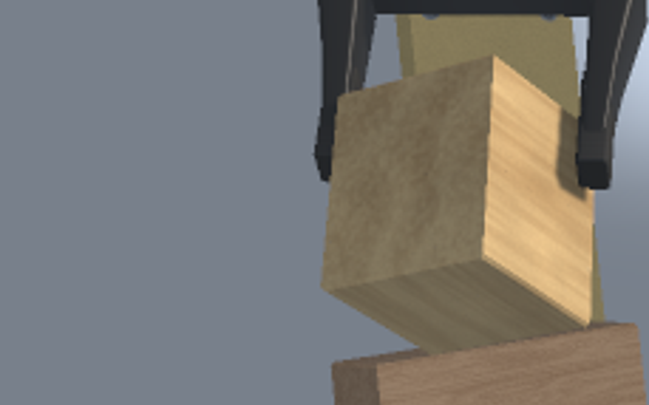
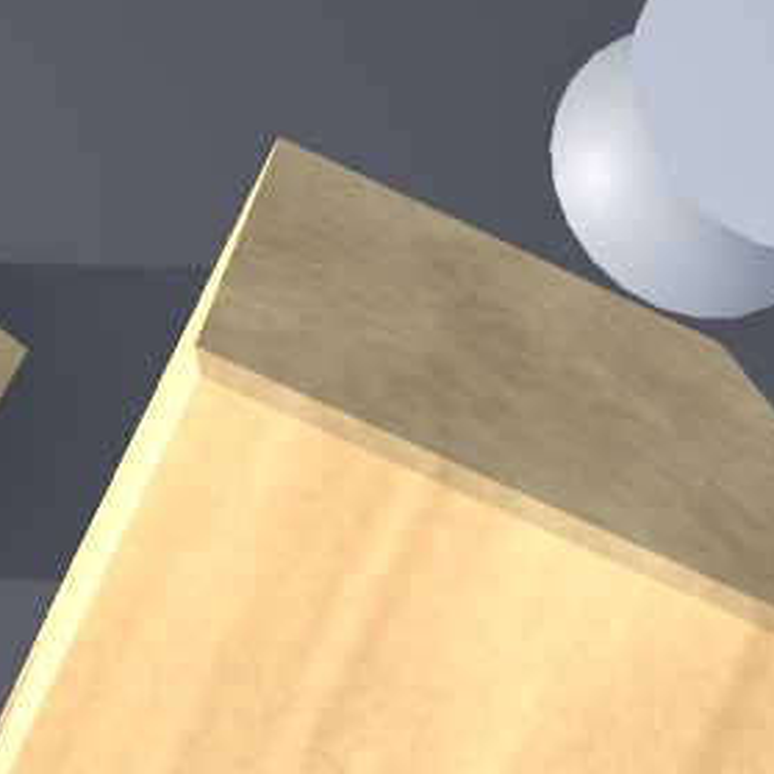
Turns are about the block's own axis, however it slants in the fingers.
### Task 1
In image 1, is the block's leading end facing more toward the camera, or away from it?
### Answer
Toward
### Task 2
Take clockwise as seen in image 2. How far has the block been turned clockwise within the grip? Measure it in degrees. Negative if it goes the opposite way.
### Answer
27
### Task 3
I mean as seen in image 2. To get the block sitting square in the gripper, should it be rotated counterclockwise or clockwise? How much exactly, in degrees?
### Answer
Counterclockwise, 27 degrees
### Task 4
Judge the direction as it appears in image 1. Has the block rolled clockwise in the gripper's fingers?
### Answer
No
